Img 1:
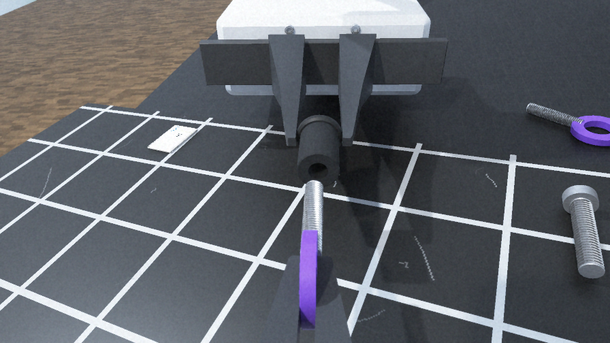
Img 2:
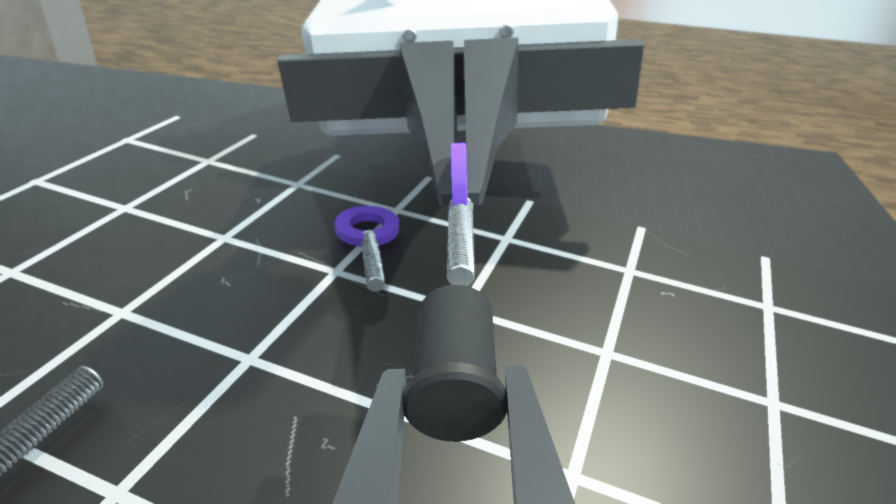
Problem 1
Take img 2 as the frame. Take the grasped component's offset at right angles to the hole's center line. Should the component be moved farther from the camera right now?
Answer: Yes
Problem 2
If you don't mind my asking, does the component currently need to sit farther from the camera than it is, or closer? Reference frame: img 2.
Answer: farther
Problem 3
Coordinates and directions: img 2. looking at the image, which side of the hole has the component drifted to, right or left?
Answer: right
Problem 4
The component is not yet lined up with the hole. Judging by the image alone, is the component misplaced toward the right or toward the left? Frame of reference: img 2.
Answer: Toward the right
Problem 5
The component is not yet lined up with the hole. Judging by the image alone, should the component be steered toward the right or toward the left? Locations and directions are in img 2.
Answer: Toward the left
